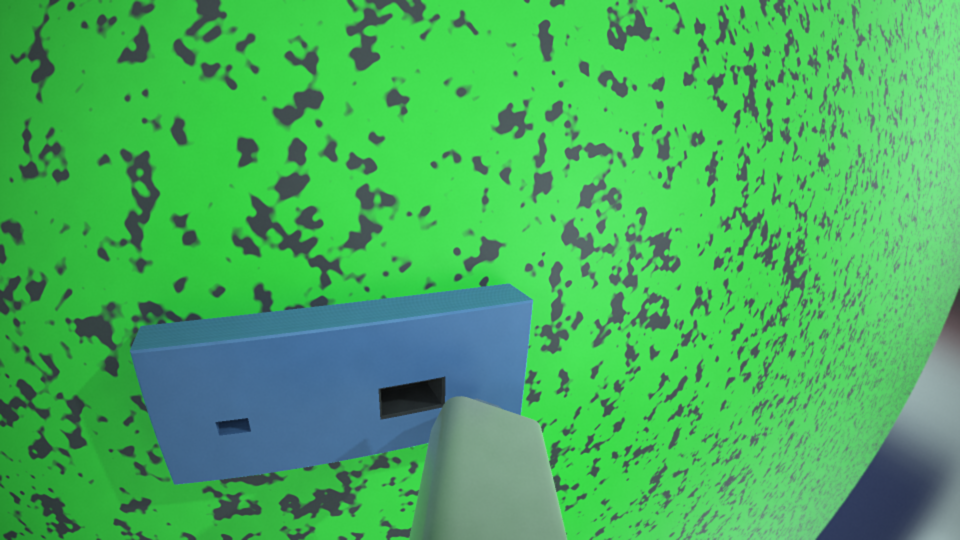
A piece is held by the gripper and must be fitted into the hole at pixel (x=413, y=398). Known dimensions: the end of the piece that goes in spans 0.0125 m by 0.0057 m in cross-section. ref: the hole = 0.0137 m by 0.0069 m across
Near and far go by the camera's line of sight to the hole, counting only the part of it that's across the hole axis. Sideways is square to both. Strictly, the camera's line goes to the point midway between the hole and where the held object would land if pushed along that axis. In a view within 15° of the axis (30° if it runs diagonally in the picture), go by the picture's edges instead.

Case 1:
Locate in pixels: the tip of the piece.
(485, 405)

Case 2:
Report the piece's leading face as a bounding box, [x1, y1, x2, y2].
[472, 398, 498, 413]

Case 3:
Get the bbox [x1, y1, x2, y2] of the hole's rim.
[381, 379, 443, 417]

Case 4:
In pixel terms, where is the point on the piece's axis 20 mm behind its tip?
(486, 468)

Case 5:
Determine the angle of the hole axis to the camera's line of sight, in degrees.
38

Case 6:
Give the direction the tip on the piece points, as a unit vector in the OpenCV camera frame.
[0.00, -0.36, 0.93]

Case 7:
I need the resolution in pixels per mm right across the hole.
4.6

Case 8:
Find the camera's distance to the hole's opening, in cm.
10.4 cm

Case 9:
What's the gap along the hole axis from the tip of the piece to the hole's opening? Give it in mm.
3.5 mm

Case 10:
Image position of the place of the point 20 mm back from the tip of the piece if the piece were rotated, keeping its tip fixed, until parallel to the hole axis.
(531, 459)

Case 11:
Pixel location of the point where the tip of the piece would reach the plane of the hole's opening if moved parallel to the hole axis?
(478, 397)

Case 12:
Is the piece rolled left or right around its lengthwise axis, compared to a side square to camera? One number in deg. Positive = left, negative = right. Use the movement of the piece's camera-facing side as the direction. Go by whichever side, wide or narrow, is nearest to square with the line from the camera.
-25

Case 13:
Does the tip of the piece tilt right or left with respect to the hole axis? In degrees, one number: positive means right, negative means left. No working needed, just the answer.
23

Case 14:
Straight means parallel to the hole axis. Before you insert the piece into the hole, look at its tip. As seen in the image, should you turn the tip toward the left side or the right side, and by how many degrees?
The left side, 23 degrees

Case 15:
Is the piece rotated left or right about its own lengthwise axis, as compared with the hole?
right

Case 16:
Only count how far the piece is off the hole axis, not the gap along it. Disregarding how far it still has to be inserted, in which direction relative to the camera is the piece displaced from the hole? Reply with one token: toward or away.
away

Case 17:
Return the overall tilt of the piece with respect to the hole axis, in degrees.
26
